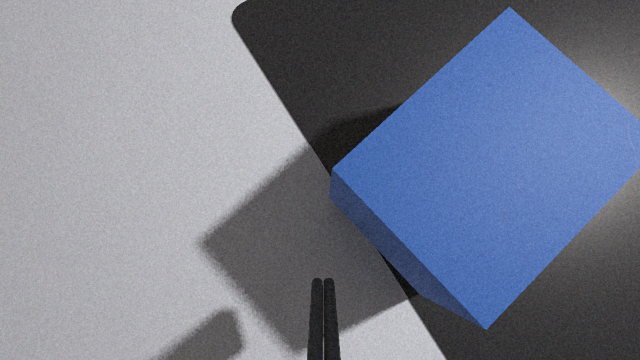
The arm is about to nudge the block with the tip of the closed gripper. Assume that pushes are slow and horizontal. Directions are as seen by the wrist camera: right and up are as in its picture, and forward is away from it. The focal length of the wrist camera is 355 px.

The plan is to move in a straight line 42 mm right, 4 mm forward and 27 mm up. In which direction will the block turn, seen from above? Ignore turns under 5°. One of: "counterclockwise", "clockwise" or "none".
counterclockwise

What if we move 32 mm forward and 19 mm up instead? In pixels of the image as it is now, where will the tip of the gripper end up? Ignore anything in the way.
(322, 229)

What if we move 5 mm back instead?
(323, 310)

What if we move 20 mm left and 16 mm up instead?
(259, 251)

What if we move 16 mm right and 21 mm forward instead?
(367, 284)

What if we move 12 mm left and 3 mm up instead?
(285, 295)
